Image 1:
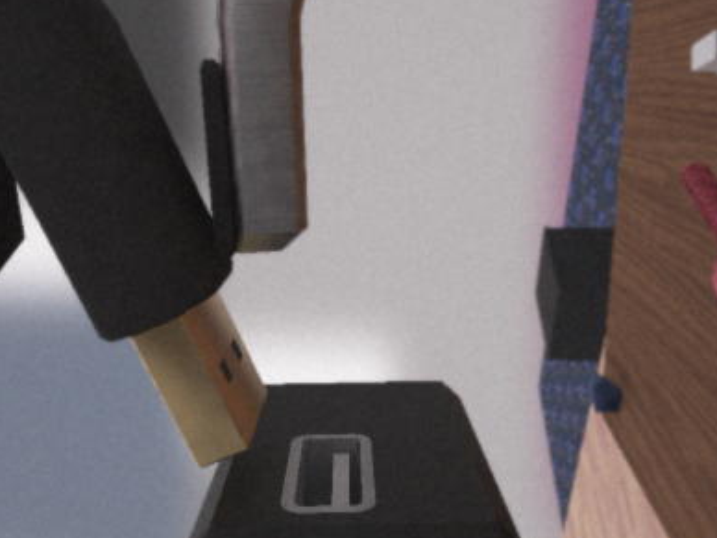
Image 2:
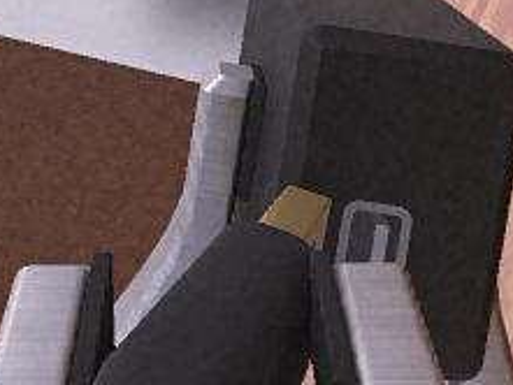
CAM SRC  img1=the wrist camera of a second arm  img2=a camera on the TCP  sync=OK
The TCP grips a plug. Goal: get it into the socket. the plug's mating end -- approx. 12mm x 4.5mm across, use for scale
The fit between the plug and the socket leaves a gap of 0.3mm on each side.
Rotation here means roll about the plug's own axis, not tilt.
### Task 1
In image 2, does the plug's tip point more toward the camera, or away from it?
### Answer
away
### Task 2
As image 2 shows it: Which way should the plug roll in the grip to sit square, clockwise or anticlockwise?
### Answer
anticlockwise
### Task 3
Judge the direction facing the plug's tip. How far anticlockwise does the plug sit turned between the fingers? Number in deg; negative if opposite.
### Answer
11.9
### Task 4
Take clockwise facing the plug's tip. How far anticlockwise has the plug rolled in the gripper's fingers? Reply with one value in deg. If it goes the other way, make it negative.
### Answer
11.9
